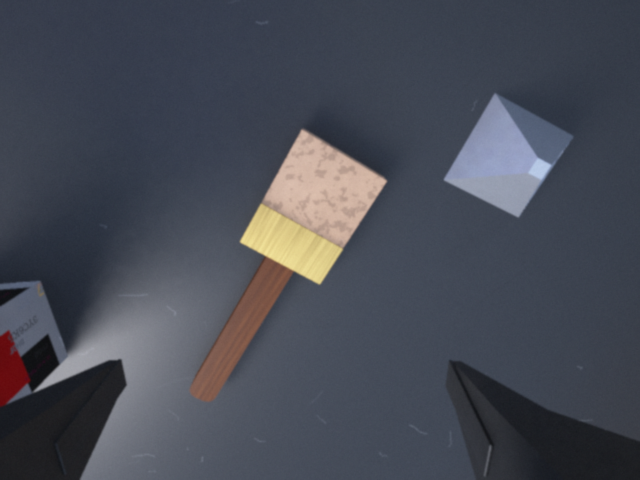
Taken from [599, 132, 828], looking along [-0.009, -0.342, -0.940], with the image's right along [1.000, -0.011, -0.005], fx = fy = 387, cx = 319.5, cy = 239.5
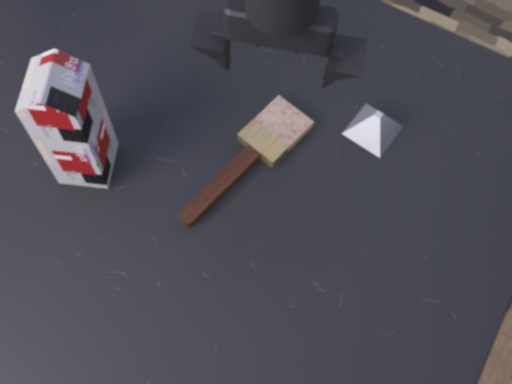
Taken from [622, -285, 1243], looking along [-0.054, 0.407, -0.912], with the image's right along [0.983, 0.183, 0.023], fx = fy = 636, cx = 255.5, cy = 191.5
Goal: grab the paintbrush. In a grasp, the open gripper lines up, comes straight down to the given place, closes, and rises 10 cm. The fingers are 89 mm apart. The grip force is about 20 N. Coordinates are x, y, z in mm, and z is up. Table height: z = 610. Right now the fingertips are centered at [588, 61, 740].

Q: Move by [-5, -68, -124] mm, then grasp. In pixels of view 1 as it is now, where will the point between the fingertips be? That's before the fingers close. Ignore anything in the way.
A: [299, 330]

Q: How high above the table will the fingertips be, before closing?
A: 6 mm

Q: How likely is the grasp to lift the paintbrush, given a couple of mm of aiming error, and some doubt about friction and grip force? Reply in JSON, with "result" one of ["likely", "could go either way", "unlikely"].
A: {"result": "unlikely"}
